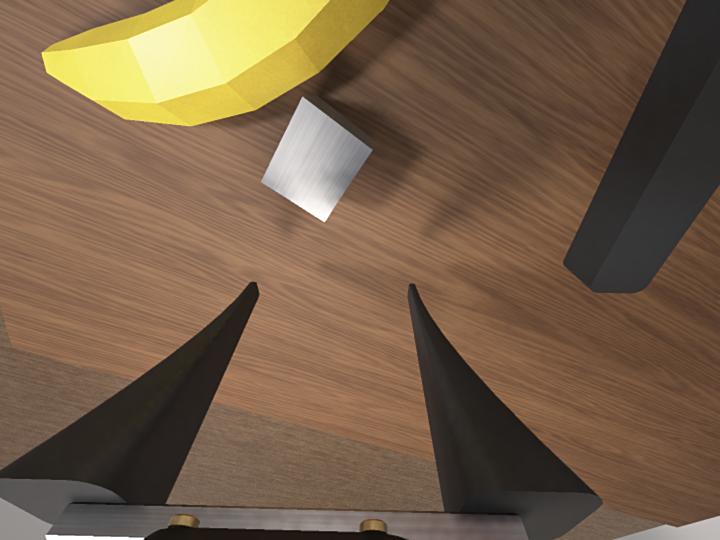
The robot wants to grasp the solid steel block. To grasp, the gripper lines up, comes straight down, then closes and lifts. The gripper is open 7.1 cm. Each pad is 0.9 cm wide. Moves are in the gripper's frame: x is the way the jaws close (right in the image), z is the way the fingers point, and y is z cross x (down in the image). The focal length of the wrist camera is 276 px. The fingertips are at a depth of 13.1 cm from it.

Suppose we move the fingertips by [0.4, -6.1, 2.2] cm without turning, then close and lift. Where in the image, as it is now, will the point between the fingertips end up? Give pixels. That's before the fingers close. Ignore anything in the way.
[339, 142]

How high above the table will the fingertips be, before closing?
1.0 cm

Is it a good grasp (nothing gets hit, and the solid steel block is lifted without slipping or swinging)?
Yes
